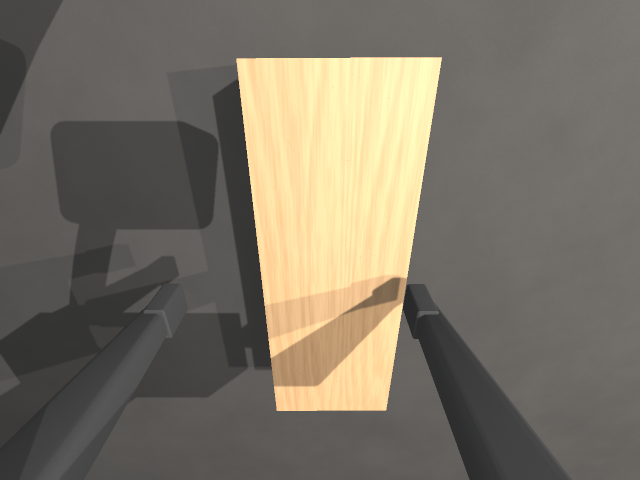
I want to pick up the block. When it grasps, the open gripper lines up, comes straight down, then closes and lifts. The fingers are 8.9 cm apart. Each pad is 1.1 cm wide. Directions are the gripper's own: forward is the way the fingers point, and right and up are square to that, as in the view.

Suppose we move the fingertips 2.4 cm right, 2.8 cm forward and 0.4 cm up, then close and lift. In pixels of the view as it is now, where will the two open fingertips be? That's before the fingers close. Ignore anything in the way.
(255, 252) and (440, 253)

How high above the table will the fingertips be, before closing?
2.6 cm

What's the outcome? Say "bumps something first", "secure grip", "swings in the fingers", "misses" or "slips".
secure grip

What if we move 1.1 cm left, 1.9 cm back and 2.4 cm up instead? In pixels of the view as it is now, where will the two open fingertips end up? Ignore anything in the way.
(114, 274) and (394, 275)

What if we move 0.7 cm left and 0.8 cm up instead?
(164, 280) and (390, 280)
